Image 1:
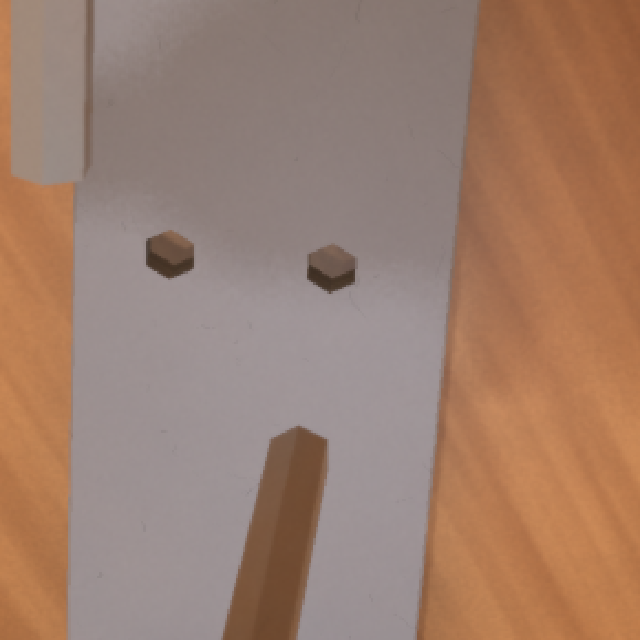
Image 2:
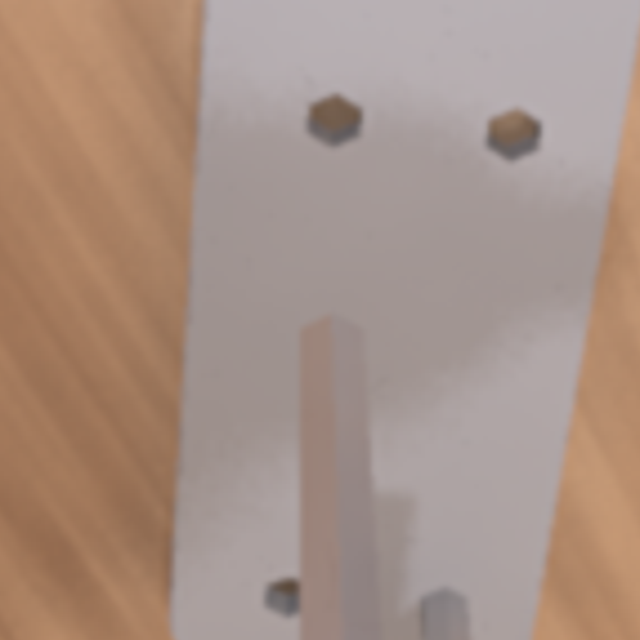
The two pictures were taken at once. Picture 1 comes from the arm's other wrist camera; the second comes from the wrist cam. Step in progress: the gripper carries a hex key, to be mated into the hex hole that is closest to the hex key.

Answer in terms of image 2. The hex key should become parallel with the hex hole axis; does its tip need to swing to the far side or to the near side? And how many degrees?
1° to the far side
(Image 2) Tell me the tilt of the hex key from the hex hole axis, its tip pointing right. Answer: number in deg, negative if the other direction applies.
-1
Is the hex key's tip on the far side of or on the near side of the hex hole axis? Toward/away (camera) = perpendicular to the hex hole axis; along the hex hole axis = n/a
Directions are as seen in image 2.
far side
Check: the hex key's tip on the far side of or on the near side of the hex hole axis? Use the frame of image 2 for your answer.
far side
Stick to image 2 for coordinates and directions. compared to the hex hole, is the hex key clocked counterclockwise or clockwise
counterclockwise
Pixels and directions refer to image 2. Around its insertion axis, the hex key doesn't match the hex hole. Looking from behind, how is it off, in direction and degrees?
Counter-clockwise by 5°
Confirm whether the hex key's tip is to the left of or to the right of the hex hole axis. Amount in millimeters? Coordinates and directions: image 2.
0 mm
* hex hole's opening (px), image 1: (331, 268)
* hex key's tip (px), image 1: (300, 451)
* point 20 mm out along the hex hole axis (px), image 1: (318, 345)
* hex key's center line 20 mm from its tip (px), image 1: (275, 565)
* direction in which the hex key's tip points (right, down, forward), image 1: [0.03, -0.36, 0.93]
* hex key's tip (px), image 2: (331, 341)
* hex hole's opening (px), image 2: (334, 120)
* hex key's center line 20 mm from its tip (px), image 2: (336, 478)
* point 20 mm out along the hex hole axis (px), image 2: (333, 206)
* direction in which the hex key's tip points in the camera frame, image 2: [-0.03, -0.47, 0.88]
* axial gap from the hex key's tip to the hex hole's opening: 44 mm
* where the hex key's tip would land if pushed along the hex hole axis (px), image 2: (334, 127)
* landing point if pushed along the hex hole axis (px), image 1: (331, 262)
